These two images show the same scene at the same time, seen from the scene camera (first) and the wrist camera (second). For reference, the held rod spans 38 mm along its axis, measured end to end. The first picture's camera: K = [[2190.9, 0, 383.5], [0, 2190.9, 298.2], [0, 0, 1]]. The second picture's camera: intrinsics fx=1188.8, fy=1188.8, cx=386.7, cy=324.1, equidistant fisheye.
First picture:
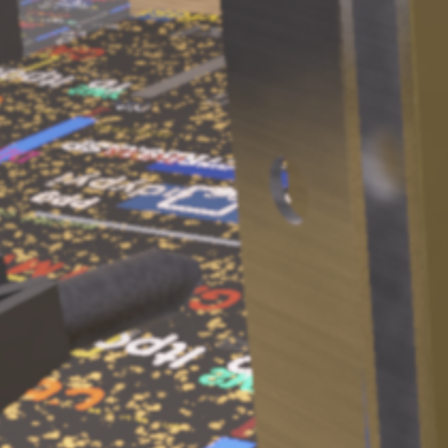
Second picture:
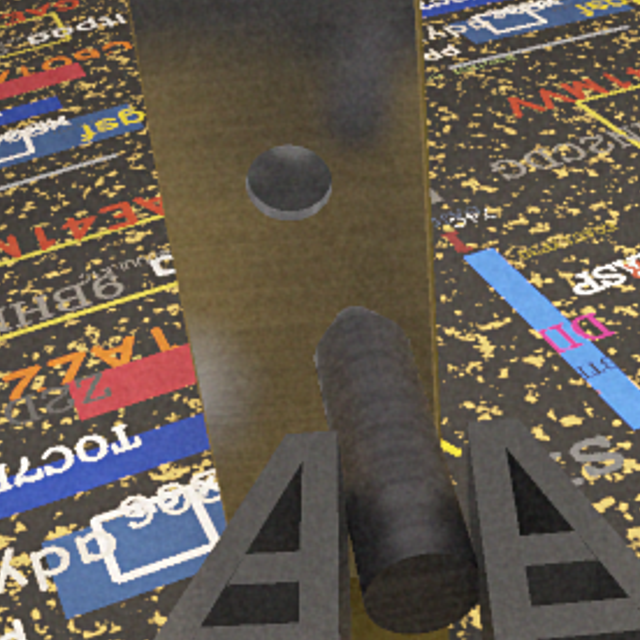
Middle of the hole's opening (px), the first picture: (288, 190)
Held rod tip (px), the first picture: (194, 271)
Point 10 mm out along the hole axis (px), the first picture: (230, 205)
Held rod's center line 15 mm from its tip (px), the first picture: (107, 301)
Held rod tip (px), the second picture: (354, 321)
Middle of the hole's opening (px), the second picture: (288, 183)
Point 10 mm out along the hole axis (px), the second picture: (285, 228)
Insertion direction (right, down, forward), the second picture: [-0.04, -0.59, 0.81]
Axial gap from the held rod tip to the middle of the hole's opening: 20.7 mm
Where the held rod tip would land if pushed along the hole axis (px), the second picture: (351, 218)
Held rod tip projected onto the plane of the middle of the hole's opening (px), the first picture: (318, 236)
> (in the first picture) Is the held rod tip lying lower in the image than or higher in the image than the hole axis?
Lower
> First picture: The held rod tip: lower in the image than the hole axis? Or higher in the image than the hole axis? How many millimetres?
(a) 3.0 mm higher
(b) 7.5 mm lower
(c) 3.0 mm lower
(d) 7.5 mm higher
b
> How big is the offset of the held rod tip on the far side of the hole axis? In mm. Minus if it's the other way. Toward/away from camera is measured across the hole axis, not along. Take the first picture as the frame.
-4.5
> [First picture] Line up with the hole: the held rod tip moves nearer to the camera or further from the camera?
Further
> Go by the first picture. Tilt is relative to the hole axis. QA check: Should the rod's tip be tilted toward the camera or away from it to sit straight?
The tip should be tilted 7° toward the camera.
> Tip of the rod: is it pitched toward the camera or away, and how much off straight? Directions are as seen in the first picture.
Away, 7°
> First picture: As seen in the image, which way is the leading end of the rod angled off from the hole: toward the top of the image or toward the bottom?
top
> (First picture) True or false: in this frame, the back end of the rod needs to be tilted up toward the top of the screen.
True
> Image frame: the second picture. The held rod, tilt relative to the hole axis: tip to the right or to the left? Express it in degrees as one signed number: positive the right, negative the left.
-7
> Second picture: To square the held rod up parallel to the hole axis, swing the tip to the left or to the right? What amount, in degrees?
Right, 7 degrees
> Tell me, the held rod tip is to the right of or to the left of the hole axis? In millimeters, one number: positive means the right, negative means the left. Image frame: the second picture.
7.5
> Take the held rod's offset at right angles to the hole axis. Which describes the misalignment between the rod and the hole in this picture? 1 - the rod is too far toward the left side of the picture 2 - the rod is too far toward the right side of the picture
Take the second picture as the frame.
2
